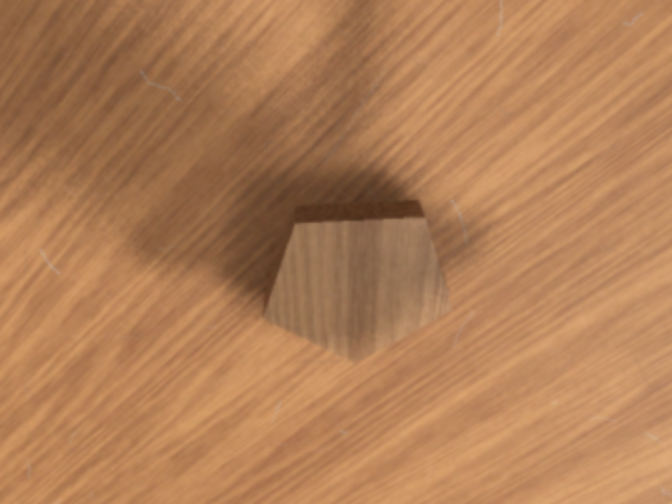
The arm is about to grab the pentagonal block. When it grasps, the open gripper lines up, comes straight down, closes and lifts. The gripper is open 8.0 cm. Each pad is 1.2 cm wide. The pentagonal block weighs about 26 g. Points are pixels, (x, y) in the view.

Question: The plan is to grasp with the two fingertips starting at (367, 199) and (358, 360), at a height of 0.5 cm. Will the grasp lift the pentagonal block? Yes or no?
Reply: Yes
